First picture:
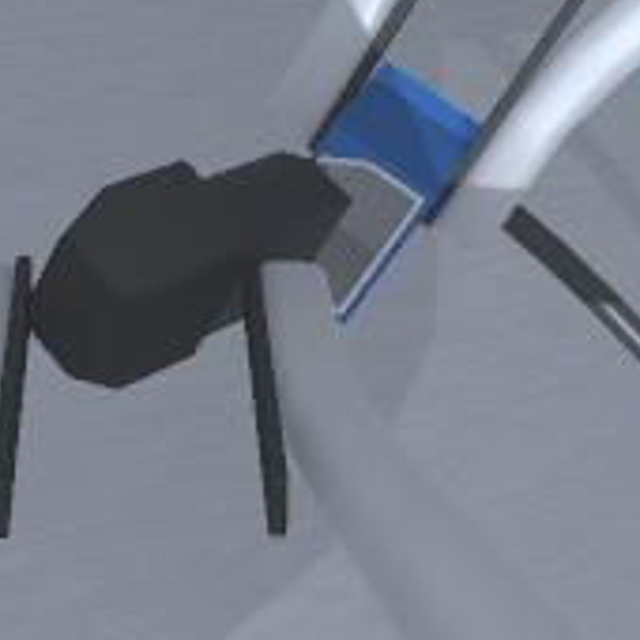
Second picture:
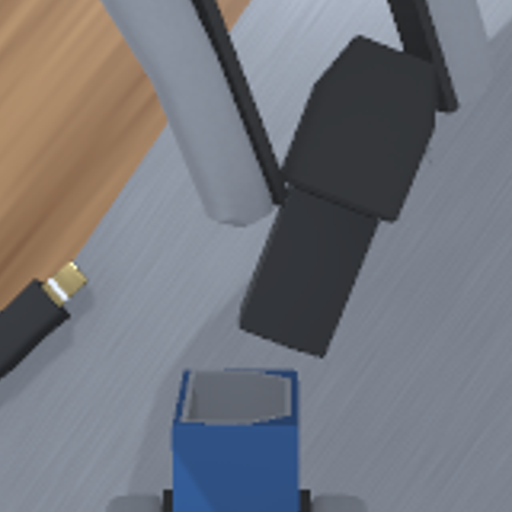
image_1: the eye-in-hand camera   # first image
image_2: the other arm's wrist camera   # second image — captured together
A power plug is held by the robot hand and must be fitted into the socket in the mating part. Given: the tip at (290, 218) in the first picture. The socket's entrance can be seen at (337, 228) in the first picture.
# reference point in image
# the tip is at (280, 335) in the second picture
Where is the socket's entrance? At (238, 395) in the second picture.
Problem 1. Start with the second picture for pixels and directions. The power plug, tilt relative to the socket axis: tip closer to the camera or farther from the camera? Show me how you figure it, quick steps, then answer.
If it were straight, the power plug would be seen about 73° from end-on
It's seen about 83° from end-on
Its back end leans 83 - 73 = 10° farther from the camera, so its tip points closer to the camera
So: closer
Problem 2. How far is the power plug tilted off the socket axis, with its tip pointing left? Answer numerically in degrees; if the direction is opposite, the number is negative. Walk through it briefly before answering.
Tip at (280, 335)
30 mm back along its center line: (379, 85)
If it were straight, that would be at (283, 68)
The difference has a component of 98.3 px right
At about 9.15 px/mm, that's 98.3 / 9.15 = 10.7 mm
Its back end leans asin(10.7 / 30) = 21° that way, so its tip points left
So: 21
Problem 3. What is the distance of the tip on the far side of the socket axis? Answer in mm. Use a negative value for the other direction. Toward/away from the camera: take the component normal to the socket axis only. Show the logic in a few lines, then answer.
The second picture: tip at (280, 335), socket at (238, 395)
The first picture: tip at (290, 218), socket at (337, 228)
Let g be the gap along the axis, d the offset away from the second picture's camera, and s the offset to the right in the second picture
s ≈ 4.8 mm
In the second picture it looks 7.0 mm out along the axis: 0.94 g + 0.33 d = 7.0
In the first picture it looks 2.1 mm out along the axis: 0.48 g + 0.88 d + 0.02 s = 2.1
Solving: g = 8.2 mm, d = -2.2 mm
So: -2.2
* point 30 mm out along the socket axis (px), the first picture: (253, 344)
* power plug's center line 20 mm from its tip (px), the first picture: (165, 268)
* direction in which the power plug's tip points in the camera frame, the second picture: [-0.36, 0.91, 0.19]
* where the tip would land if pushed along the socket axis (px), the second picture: (279, 402)
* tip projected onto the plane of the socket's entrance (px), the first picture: (312, 190)
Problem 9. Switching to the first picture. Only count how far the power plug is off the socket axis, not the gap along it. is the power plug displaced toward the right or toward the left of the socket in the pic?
toward the left
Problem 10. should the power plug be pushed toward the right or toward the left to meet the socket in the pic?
toward the right
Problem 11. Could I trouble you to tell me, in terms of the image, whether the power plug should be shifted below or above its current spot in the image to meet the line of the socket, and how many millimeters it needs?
Below, 4.2 mm
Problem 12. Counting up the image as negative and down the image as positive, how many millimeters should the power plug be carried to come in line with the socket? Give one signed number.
+4.2 mm
